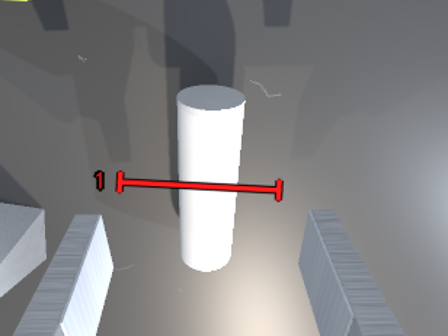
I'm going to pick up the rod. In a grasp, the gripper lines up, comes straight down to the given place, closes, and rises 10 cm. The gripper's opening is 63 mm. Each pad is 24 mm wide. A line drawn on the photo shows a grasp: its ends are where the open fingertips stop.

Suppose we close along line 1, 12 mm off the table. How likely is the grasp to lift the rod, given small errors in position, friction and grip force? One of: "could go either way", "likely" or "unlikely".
likely
